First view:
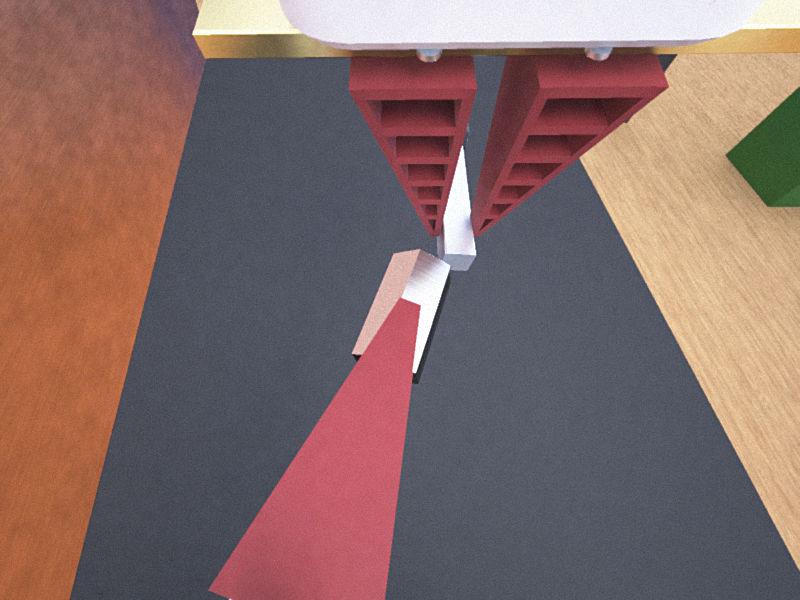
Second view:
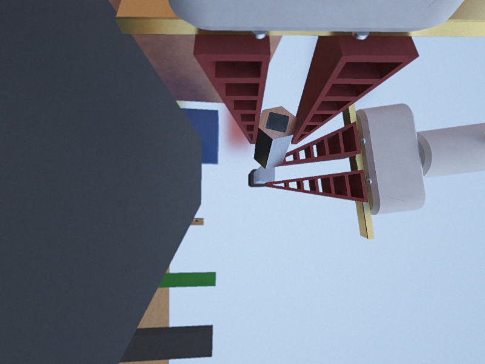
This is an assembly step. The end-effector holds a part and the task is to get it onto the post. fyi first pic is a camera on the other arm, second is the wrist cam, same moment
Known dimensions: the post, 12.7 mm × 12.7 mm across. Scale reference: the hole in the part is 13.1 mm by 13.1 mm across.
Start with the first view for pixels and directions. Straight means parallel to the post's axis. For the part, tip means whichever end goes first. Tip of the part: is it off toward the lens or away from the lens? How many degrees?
Away from the lens, 4°
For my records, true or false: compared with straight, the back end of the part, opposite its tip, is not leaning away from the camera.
True
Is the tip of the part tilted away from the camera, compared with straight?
Yes
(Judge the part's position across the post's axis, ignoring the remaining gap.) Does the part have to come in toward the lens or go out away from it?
out
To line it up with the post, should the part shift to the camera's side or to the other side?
the other side
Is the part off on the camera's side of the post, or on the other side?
the camera's side
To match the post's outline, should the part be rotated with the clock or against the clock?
against
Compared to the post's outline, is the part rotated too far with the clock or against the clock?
with
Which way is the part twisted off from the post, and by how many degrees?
Clockwise, 15°
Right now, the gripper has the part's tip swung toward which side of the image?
Right
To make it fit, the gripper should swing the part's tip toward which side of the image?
Left
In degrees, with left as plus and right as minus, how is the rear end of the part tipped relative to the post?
+19°
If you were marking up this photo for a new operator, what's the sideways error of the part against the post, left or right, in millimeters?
Left, 14 mm
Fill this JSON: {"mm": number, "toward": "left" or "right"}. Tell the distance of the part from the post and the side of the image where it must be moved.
{"mm": 14, "toward": "right"}
